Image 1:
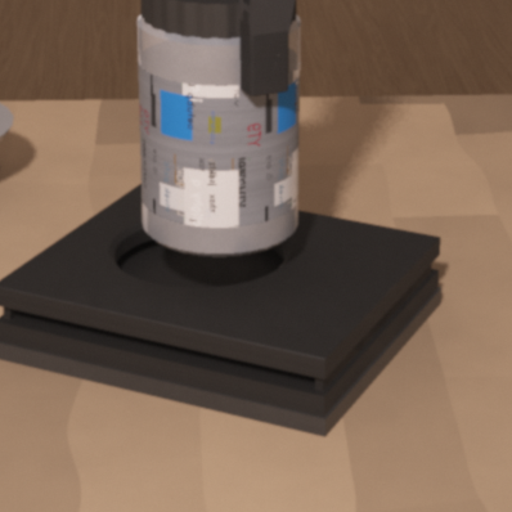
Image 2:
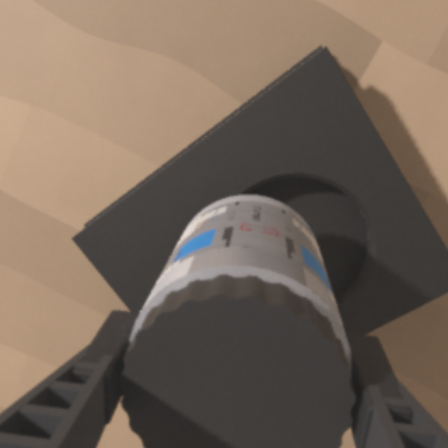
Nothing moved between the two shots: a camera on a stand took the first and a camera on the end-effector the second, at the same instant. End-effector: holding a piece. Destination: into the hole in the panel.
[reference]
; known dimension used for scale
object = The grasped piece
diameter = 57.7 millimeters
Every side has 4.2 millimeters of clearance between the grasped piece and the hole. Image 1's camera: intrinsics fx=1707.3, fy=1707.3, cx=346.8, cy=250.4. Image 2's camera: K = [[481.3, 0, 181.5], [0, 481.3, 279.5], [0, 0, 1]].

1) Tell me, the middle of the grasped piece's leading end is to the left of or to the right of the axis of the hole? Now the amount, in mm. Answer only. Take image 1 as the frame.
7.7 mm right
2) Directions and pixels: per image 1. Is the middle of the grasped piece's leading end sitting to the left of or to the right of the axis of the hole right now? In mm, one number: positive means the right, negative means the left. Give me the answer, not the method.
+7.7
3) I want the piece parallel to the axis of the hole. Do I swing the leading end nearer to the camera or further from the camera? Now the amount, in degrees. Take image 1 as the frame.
0.4° nearer
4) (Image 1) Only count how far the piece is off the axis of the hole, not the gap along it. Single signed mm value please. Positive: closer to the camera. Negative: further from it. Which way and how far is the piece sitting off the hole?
17.6
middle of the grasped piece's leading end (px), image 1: (220, 226)
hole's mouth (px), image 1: (200, 248)
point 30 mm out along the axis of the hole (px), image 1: (199, 176)
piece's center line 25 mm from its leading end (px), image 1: (220, 163)
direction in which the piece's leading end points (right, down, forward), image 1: [-0.03, 0.91, 0.42]
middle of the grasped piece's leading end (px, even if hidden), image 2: (246, 263)
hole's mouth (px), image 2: (292, 253)
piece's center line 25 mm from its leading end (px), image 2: (244, 287)
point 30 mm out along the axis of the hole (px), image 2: (296, 279)
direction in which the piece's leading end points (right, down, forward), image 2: [0.16, -0.38, 0.91]
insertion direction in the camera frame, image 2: [0.15, -0.38, 0.91]
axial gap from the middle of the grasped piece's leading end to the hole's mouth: 17.0 mm
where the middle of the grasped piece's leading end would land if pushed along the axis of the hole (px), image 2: (248, 250)
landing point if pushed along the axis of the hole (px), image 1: (220, 267)
